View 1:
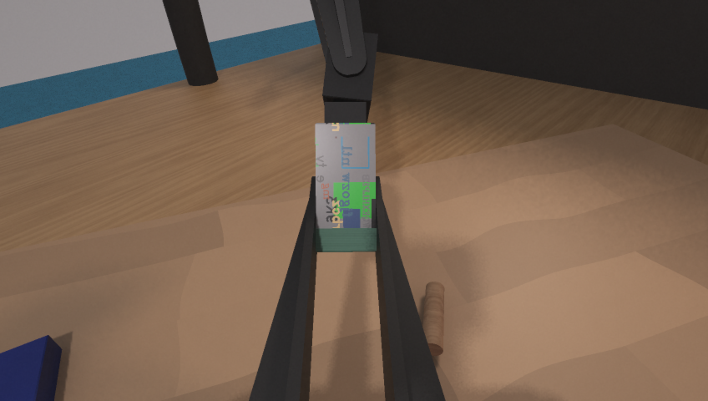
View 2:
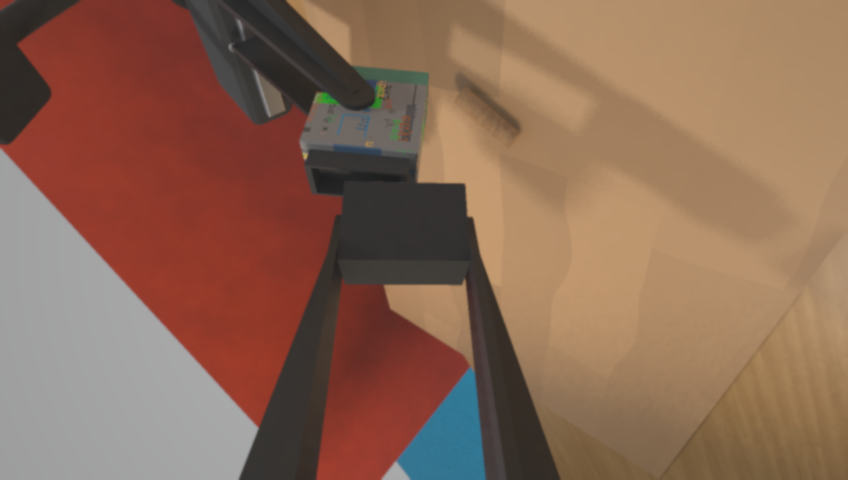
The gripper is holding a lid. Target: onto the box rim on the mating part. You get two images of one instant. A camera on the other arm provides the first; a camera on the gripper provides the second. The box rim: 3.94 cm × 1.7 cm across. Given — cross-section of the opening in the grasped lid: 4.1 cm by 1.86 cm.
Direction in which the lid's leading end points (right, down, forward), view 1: [-0.10, 0.99, -0.09]
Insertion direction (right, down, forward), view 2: [0.09, -0.82, 0.56]
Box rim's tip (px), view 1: [345, 113]
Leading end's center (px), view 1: [346, 114]
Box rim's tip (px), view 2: [357, 184]
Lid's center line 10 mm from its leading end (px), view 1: [348, 95]
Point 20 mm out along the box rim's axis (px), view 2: [347, 225]
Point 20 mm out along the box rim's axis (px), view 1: [344, 69]

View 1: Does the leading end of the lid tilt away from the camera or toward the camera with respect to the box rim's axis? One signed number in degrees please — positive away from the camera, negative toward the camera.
-6

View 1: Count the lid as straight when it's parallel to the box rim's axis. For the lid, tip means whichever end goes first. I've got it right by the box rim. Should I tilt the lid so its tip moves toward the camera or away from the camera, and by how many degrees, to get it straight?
Tip away from the camera, 6°
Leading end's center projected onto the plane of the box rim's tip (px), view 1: [346, 122]
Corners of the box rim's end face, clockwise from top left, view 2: [303, 165], [406, 174], [406, 203], [311, 194]

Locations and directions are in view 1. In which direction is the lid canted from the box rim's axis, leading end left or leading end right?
Left

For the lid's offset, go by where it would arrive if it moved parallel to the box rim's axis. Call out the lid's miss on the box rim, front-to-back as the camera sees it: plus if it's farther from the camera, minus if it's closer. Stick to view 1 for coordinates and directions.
+19.6 mm

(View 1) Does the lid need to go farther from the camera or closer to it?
Closer to the camera, by 19.6 mm.
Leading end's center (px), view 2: [405, 198]
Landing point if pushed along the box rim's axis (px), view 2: [406, 190]

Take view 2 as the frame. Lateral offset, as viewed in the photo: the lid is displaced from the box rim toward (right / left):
Right

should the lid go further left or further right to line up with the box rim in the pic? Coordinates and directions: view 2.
further left

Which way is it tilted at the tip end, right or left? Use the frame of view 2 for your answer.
left
